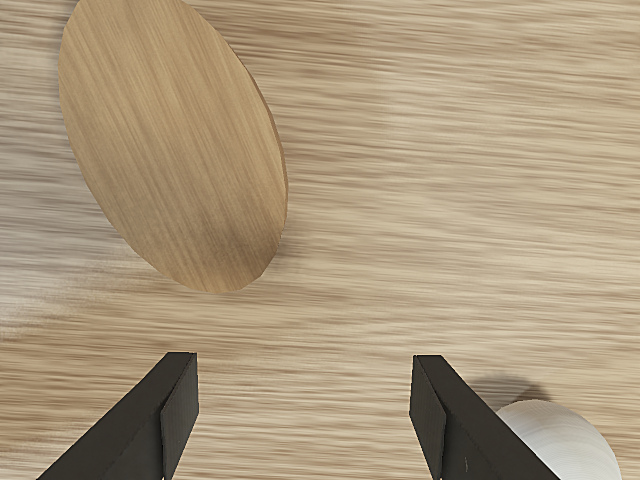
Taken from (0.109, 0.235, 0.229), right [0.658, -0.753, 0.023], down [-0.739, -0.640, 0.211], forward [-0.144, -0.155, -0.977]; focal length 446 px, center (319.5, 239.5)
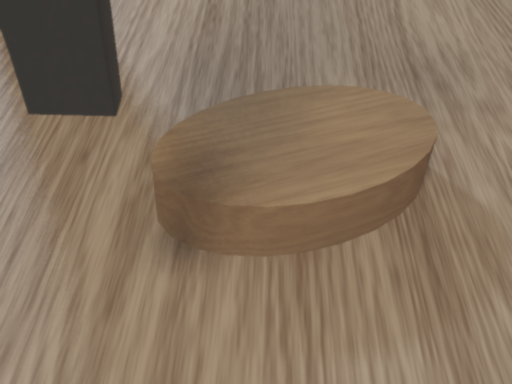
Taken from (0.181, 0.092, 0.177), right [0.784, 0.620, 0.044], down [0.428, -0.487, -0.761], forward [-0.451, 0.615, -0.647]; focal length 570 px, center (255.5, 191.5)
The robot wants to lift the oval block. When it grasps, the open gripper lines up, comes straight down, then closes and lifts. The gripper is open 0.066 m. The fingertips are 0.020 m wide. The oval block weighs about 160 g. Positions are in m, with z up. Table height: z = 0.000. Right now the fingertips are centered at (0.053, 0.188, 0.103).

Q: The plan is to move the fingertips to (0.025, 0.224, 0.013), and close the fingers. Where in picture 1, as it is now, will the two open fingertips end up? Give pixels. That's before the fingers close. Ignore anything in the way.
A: (151, 284) and (283, 286)

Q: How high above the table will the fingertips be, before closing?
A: 0.013 m

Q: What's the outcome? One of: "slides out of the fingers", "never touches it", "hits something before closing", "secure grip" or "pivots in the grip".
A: slides out of the fingers

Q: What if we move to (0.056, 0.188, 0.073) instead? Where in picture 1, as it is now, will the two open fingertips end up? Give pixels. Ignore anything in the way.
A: (222, 335) and (398, 337)

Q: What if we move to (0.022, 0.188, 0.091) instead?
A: (151, 426) and (341, 428)

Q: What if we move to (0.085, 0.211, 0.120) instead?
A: (190, 276) and (449, 280)

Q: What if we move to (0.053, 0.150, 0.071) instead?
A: (296, 398) and (463, 400)

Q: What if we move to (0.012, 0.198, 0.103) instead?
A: (94, 454) and (302, 455)

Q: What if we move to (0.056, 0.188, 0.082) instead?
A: (217, 346) and (403, 348)

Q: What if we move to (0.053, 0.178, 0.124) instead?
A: (208, 446) and (454, 448)

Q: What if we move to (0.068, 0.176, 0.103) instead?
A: (260, 371) and (473, 373)
